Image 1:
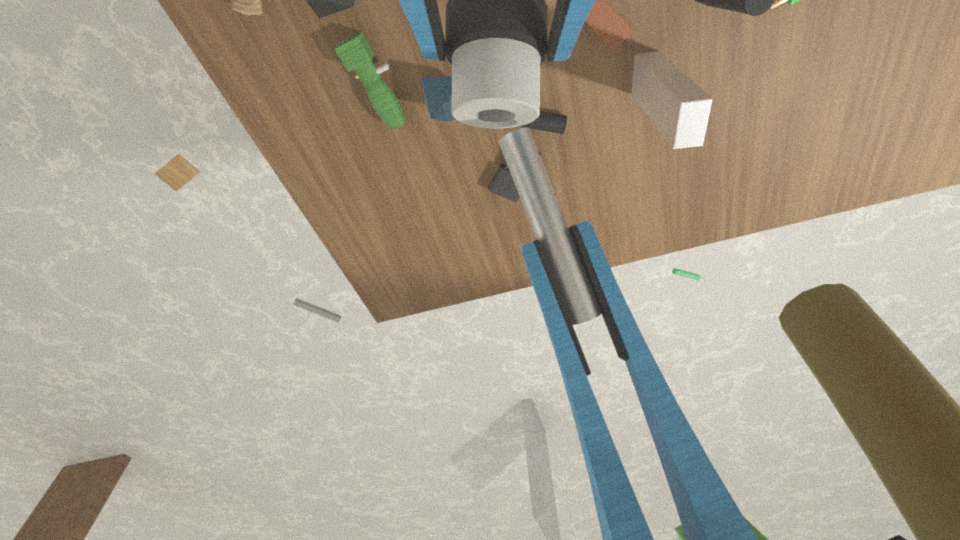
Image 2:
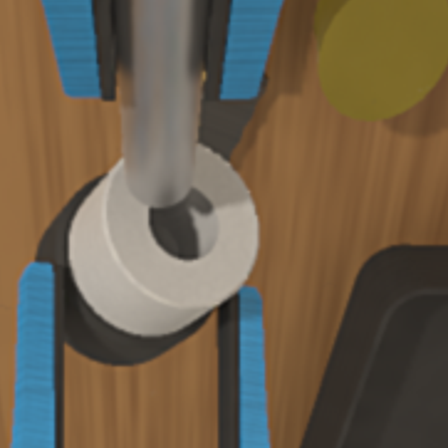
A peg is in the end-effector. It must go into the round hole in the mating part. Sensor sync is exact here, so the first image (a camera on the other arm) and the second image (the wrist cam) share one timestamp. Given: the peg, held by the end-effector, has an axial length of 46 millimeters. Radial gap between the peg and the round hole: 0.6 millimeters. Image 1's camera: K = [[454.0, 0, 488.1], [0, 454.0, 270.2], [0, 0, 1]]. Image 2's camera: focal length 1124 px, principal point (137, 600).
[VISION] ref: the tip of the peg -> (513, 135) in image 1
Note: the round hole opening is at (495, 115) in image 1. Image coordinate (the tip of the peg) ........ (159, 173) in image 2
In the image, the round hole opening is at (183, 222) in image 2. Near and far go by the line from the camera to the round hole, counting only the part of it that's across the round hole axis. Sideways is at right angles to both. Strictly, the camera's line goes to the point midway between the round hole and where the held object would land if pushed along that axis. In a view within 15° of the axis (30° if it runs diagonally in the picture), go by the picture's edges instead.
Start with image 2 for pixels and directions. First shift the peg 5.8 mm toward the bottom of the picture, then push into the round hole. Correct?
No. Tilt the peg's tail end 15° toward the bottom of the picture and 16° further from the camera, pivoting on its tip. Then make that move, and slide it straight in.
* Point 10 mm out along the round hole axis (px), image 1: (495, 160)
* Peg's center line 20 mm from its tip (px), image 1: (544, 214)
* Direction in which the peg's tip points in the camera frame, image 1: [-0.36, -0.93, 0.00]
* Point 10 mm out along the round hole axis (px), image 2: (221, 189)
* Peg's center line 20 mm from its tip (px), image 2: (160, 86)
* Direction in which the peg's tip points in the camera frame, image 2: [0.01, 0.03, 1.00]
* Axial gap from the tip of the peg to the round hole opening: 3.3 mm
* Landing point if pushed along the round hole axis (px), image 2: (148, 184)
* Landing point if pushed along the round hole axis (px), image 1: (514, 121)
